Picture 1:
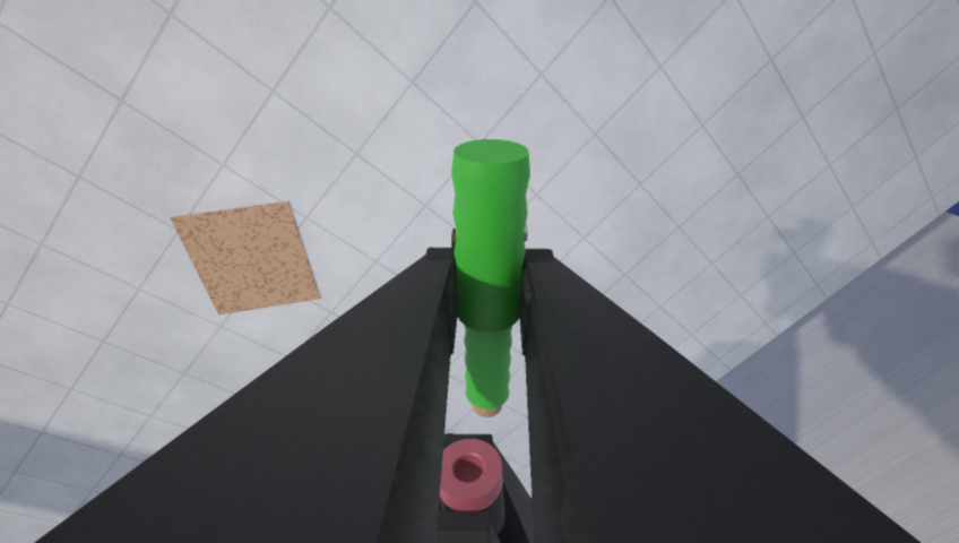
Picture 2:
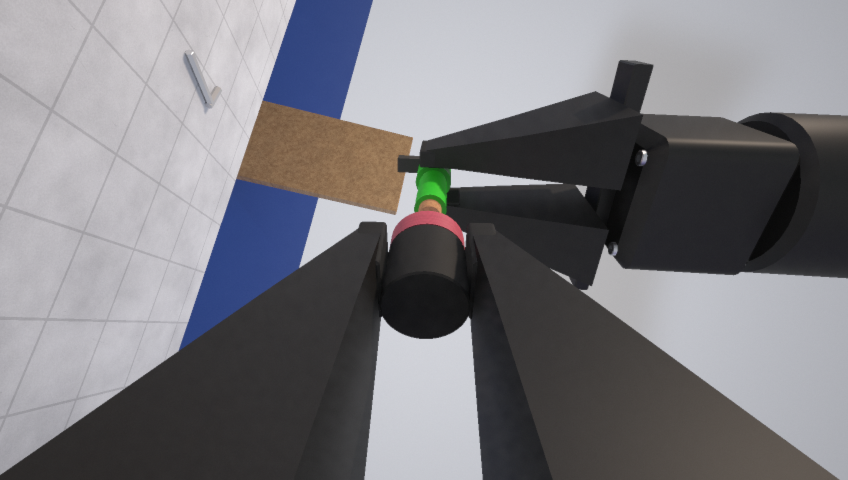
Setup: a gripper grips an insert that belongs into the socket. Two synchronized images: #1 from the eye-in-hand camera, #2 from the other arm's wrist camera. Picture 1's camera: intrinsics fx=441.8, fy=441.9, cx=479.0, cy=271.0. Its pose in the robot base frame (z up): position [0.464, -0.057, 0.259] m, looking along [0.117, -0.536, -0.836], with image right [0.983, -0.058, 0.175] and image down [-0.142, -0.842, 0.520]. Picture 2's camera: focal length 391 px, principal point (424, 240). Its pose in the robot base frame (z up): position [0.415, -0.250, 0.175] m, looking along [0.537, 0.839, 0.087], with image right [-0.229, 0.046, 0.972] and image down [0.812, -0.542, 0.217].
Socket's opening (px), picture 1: (468, 467)
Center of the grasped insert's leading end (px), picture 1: (487, 405)
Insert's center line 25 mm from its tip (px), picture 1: (488, 327)
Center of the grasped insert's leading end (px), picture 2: (429, 216)
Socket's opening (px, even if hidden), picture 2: (427, 242)
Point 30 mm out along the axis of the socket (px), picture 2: (429, 190)
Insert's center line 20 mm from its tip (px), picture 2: (432, 192)
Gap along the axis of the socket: 24.5 mm
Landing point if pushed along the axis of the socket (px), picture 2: (427, 263)
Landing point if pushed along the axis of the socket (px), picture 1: (491, 467)
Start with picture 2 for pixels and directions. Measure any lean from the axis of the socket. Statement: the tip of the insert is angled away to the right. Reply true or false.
false
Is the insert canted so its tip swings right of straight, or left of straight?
Left
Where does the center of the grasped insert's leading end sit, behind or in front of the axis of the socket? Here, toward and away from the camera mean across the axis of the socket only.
Behind
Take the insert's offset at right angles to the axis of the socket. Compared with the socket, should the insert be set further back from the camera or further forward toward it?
Further forward
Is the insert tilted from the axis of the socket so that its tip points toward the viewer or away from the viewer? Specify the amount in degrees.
4° toward
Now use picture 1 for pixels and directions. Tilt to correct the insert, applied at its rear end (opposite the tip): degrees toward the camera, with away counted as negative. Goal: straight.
-2°
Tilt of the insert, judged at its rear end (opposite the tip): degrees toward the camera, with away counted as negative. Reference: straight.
2°
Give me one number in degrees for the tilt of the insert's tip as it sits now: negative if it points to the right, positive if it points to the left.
+3°
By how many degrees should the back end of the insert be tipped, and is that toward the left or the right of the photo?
3°, toward the left.
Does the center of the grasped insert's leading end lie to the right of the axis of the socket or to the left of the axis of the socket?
Right
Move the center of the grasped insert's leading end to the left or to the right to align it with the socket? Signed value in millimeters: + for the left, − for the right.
+6.3
